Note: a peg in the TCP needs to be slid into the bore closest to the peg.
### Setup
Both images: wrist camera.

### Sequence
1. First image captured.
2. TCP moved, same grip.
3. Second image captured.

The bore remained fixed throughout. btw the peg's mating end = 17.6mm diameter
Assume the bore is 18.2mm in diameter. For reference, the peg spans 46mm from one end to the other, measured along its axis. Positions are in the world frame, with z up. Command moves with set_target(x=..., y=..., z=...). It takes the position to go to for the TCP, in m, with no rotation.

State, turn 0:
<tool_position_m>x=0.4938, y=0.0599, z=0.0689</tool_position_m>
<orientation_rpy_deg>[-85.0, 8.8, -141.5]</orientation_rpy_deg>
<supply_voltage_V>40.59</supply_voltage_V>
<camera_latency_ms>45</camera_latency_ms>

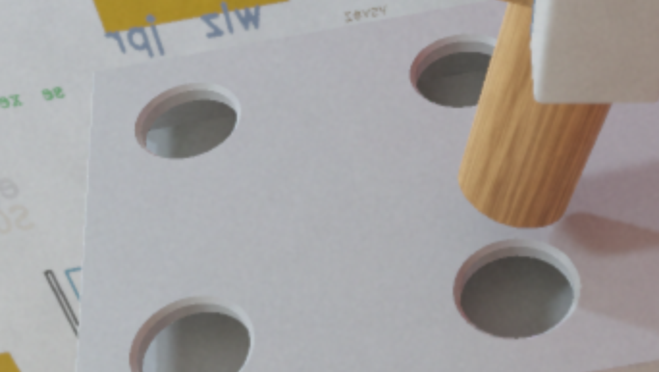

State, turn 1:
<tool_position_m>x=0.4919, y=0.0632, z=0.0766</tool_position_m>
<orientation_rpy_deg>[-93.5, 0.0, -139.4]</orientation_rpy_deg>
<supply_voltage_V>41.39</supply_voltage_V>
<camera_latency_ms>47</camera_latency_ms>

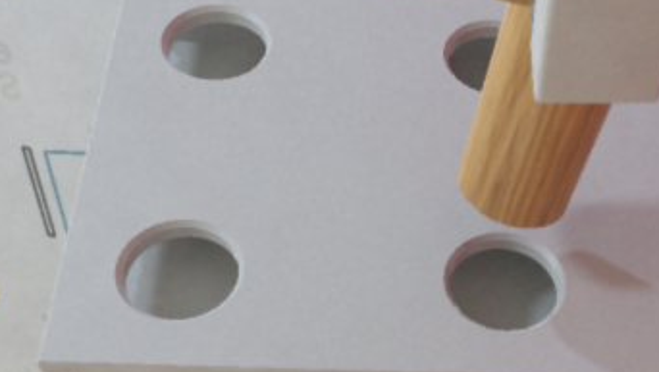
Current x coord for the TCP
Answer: 0.4919
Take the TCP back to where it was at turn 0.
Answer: set_target(x=0.4938, y=0.0599, z=0.0689)
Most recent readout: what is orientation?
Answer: [-93.5, 0.0, -139.4]
